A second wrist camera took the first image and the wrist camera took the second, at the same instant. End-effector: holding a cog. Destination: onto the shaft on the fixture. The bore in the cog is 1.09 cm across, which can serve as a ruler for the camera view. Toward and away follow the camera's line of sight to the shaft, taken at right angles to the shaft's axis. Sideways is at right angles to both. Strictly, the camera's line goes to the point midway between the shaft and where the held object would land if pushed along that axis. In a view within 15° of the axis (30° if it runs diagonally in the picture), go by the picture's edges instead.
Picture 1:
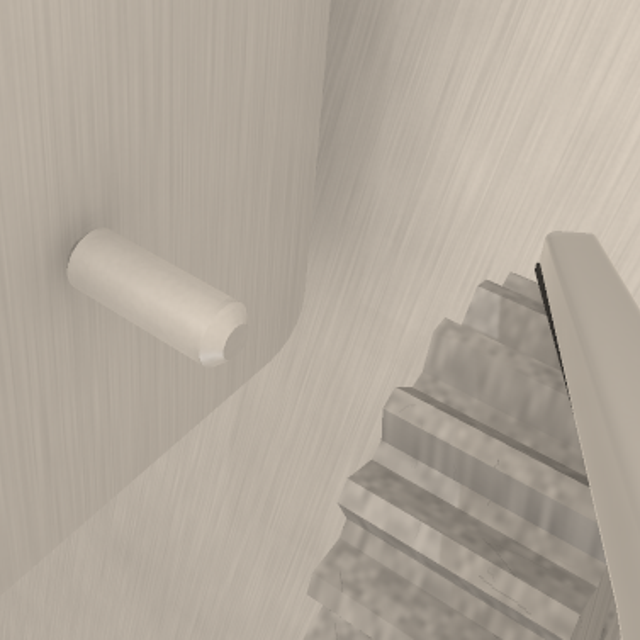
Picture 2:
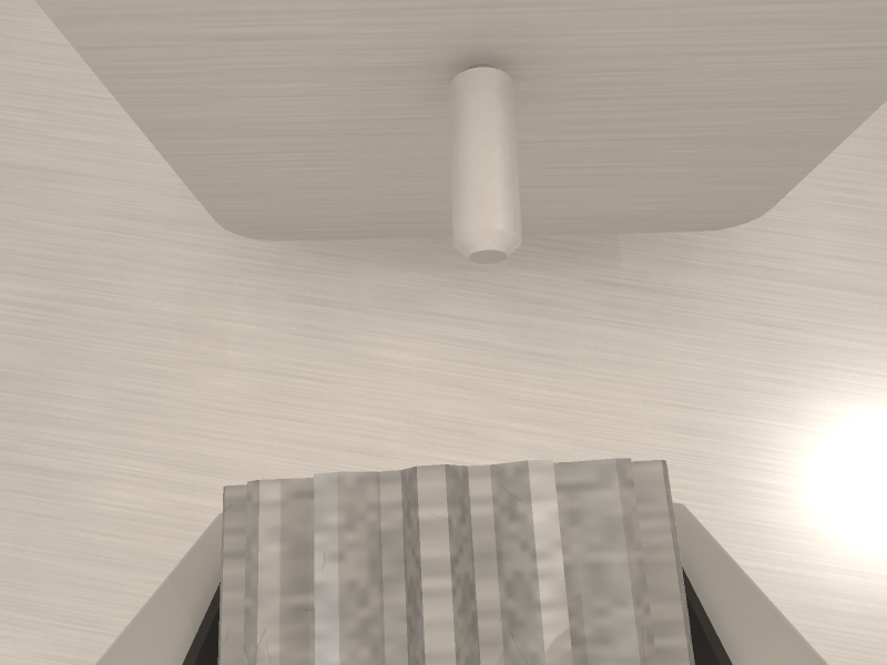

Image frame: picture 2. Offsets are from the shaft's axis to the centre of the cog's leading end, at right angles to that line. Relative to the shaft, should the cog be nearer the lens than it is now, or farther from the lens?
Nearer
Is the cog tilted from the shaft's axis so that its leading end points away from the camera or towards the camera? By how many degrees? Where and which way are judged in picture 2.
0.3° towards
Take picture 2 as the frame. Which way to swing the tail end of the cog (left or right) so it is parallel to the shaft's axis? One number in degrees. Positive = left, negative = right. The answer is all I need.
2.1
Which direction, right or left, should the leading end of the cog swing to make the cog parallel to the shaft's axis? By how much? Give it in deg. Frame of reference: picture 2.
2.1° right
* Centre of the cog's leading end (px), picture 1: (431, 481)
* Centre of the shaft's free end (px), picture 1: (236, 342)
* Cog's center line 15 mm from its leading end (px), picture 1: (556, 551)
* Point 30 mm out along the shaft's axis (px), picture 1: (454, 468)
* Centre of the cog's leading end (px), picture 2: (446, 477)
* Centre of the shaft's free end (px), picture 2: (488, 257)
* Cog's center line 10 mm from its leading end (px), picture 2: (451, 567)
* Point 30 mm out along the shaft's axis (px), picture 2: (497, 502)
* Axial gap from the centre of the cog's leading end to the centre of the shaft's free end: 27.0 mm
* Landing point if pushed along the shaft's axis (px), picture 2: (442, 263)
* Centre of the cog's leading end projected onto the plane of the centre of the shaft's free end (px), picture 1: (243, 369)
